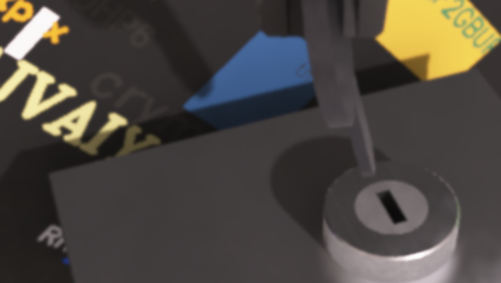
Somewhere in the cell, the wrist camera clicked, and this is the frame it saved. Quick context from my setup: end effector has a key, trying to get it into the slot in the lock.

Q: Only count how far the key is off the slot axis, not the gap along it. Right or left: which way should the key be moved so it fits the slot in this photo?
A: right
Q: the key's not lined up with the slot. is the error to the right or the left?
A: to the left
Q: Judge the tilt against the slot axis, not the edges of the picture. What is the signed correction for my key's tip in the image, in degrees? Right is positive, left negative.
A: -8°
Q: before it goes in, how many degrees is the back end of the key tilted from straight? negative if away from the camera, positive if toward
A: +18°
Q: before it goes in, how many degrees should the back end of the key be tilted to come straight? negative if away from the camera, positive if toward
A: -18°
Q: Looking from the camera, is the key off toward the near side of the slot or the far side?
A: Near side
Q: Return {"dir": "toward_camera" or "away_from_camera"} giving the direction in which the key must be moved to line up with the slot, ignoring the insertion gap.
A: {"dir": "away_from_camera"}
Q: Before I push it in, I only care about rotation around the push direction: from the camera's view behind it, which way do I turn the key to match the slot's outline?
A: Counterclockwise
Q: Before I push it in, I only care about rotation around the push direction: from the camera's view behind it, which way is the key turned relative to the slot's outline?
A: Clockwise
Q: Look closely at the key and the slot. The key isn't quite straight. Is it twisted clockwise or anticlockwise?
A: clockwise
